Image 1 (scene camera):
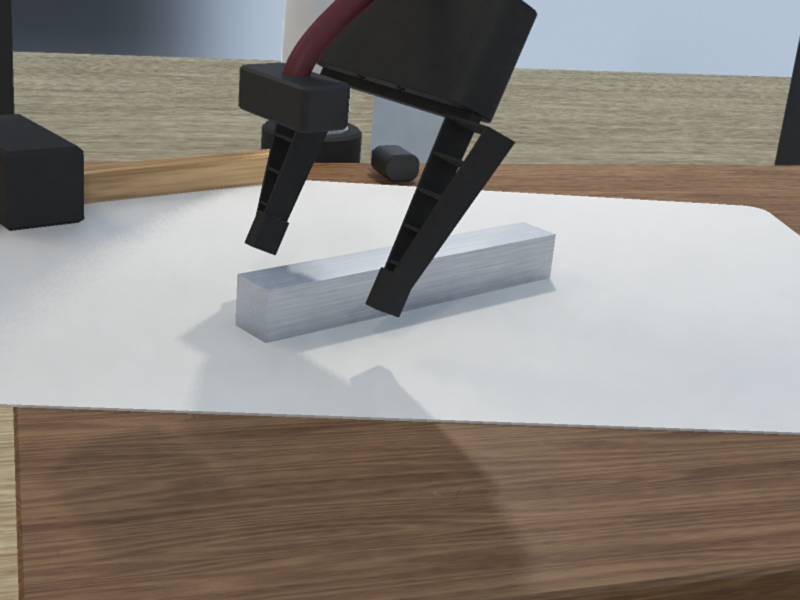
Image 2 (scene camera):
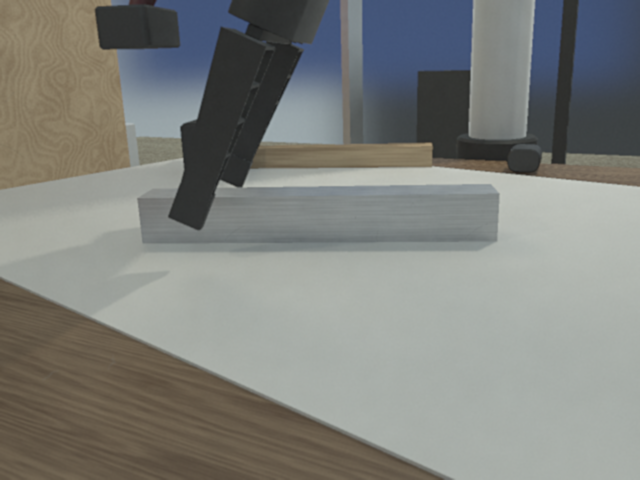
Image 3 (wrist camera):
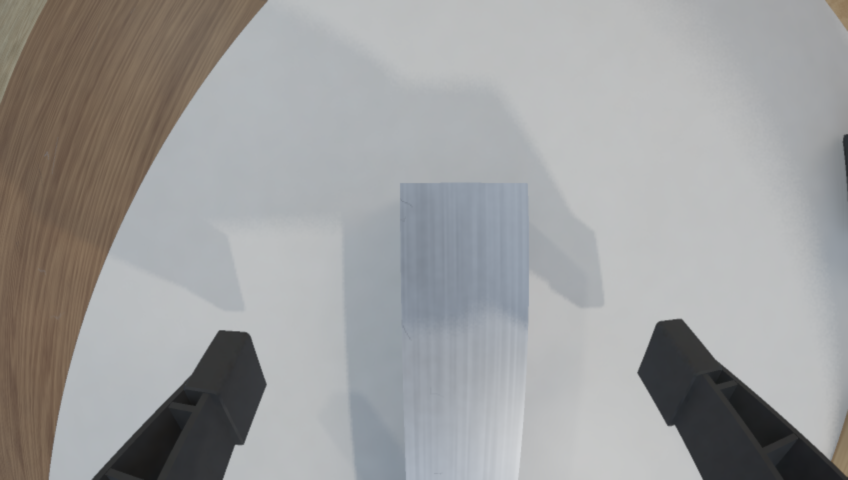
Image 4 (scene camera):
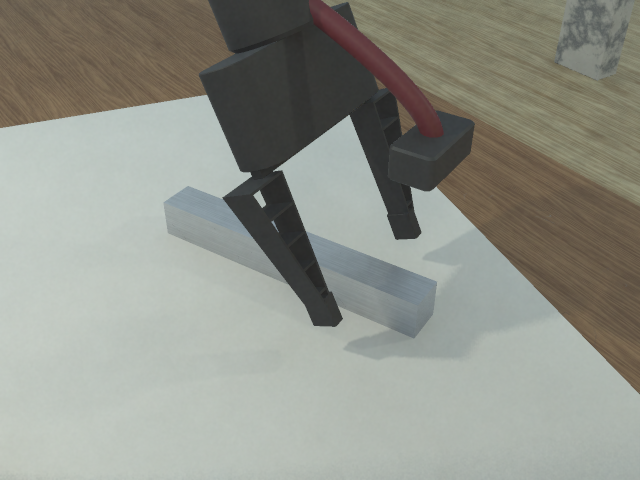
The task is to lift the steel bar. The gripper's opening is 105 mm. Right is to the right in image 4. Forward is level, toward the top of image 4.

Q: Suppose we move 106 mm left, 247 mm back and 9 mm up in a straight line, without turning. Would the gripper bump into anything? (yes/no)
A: yes
